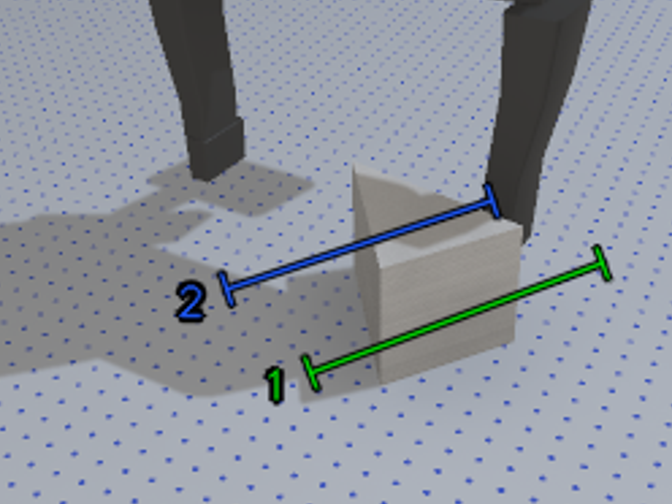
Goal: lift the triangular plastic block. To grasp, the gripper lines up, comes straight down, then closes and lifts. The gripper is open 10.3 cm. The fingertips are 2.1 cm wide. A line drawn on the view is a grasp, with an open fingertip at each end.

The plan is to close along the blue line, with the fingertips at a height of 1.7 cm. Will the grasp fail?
No
